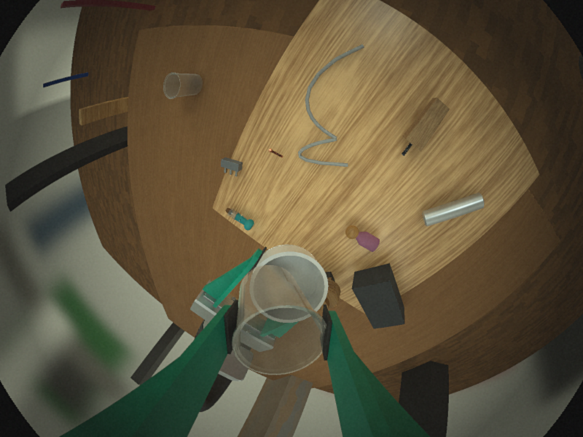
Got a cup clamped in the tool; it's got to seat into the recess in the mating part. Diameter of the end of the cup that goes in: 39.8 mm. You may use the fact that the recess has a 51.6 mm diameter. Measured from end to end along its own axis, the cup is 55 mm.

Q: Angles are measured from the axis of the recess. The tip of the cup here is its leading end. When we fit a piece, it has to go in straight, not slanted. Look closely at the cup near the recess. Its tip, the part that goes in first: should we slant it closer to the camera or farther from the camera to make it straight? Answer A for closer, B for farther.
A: B
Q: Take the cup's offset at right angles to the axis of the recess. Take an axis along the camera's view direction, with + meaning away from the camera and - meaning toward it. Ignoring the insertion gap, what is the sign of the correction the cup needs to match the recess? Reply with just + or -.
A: +
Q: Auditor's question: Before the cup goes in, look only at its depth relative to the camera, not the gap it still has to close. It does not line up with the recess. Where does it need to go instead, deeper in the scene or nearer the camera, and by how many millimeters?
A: Deeper in the scene, 2 mm
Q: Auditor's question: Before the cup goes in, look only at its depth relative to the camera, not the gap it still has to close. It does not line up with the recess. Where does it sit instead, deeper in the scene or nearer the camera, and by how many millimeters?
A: Nearer the camera, 2 mm
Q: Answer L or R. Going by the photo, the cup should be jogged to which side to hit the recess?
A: R
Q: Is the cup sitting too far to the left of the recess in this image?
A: Yes
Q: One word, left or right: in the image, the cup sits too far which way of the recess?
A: left
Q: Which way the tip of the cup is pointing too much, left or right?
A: It points too much to the left.
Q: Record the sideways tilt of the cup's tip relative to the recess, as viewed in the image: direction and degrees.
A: Left, 6.6°
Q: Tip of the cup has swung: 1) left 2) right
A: 1
